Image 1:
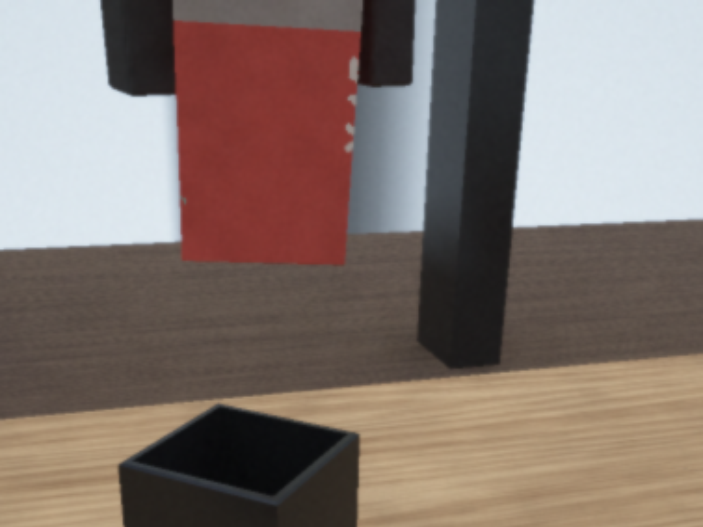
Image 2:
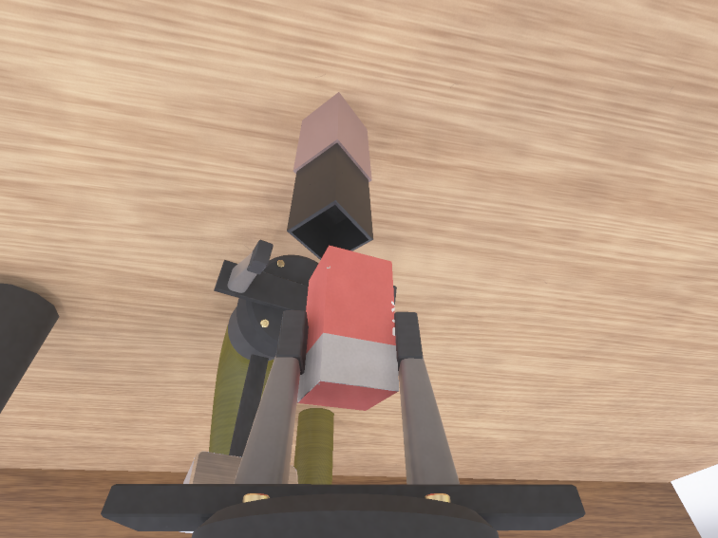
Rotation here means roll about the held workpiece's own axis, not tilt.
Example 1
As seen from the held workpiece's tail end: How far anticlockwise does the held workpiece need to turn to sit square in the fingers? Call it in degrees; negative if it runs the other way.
21
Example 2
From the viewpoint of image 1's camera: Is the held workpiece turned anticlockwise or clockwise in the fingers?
clockwise
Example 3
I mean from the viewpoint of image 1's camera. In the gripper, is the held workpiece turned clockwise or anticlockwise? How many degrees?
21 degrees clockwise
